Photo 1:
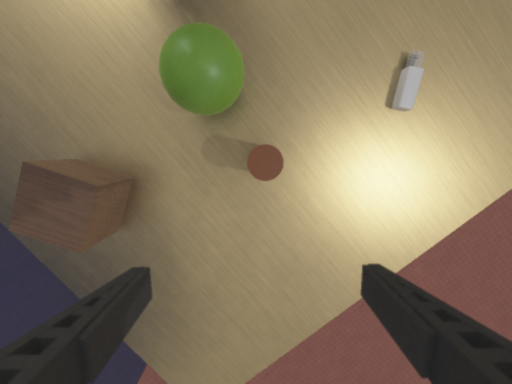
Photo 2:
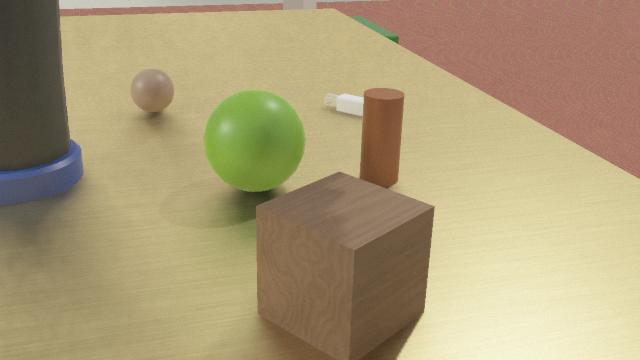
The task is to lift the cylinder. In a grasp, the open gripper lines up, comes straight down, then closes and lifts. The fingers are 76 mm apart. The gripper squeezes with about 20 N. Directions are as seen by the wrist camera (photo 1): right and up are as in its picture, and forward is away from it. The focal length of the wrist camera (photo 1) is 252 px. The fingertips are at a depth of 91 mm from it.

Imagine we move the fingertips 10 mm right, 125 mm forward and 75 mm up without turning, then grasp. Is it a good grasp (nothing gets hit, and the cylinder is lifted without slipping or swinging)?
No.
